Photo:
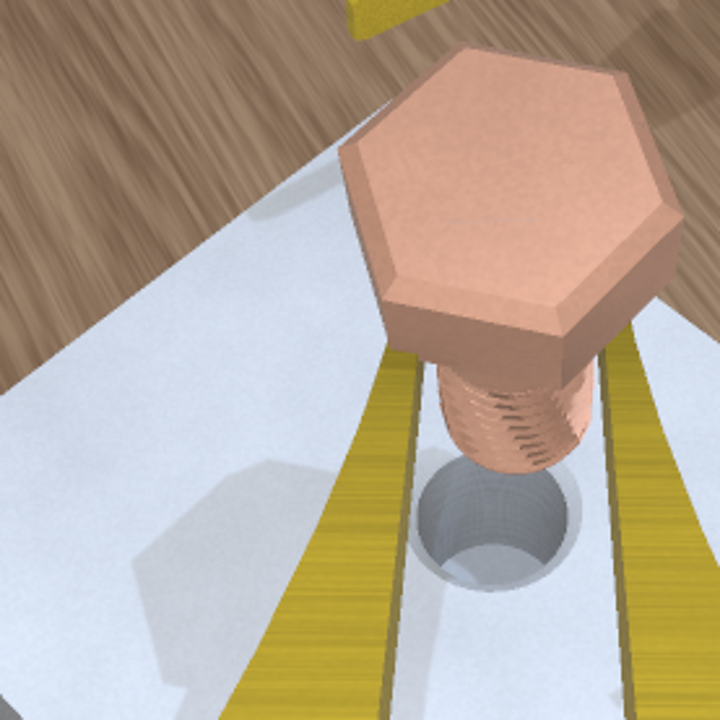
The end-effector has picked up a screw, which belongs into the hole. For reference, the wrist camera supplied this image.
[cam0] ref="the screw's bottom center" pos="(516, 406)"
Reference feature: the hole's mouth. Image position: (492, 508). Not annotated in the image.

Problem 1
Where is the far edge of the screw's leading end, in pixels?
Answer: (516, 343)
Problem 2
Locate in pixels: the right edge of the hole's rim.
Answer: (568, 509)
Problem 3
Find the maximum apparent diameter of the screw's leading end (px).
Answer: 138
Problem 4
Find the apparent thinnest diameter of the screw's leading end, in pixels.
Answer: 128
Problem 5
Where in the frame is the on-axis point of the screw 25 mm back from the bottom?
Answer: (513, 325)
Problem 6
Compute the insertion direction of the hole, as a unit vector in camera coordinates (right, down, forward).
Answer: [-0.02, 0.60, 0.80]
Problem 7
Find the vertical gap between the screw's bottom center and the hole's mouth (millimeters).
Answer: 24
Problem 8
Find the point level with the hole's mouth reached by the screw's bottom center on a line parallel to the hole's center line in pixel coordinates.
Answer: (515, 496)
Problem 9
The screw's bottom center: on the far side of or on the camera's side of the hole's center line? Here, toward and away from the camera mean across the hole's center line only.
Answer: Far side
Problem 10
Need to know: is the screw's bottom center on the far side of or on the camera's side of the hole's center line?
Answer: Far side
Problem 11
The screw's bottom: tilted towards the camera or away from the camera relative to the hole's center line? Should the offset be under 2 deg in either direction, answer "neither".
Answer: Away
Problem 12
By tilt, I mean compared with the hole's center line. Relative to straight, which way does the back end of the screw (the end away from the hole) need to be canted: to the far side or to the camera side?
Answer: Far side
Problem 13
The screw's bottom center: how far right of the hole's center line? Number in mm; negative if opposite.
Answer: +3
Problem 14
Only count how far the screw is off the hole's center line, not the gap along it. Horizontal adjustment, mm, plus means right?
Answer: -3 mm
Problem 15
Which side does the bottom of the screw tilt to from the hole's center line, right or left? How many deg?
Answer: 1 deg right
